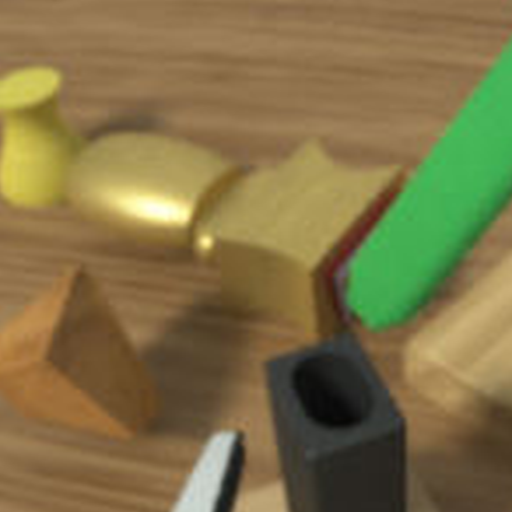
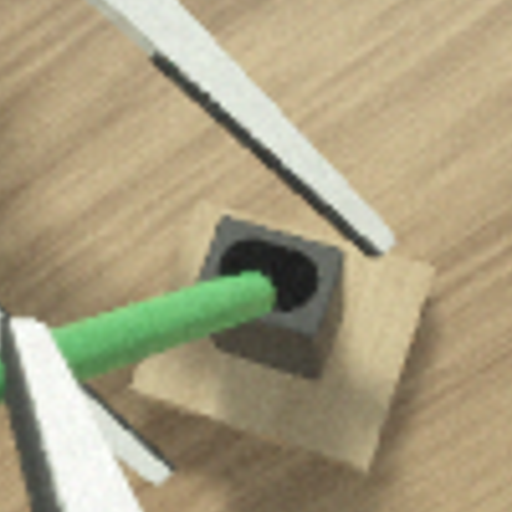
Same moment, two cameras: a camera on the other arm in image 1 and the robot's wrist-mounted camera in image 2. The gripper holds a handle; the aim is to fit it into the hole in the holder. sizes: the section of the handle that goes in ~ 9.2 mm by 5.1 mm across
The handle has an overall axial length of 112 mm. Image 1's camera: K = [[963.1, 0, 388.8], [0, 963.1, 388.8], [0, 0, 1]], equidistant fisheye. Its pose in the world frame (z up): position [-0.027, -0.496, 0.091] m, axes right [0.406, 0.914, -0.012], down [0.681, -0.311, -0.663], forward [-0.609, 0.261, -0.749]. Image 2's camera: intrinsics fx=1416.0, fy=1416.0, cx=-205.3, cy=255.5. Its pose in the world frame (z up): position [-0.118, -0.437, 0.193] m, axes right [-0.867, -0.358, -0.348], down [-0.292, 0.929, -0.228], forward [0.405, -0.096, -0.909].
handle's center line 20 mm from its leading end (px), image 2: (174, 318)
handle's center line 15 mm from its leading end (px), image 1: (436, 220)
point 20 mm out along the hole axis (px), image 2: (260, 236)
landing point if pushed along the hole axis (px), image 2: (255, 309)
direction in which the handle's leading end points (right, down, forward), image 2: [0.66, -0.13, 0.74]
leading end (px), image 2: (251, 292)
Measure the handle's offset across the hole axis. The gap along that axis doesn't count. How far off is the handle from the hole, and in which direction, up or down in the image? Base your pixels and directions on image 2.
4 mm down
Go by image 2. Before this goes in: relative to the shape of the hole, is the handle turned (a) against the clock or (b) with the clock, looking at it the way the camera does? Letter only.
a
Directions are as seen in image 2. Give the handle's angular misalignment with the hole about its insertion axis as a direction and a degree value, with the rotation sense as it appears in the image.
anticlockwise 25.2 deg
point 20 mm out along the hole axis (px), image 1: (321, 258)
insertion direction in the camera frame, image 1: [0.01, 0.66, 0.75]
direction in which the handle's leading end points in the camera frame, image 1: [-0.47, 0.55, 0.69]
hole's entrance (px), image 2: (267, 274)
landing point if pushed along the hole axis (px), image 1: (369, 376)
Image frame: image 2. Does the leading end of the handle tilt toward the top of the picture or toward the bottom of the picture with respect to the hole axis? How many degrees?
up, 17.5°
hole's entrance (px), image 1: (332, 389)
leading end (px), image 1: (367, 311)
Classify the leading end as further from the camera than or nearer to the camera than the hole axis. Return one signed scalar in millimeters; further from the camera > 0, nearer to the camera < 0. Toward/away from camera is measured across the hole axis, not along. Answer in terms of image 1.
2
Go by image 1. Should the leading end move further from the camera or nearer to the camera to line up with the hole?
nearer
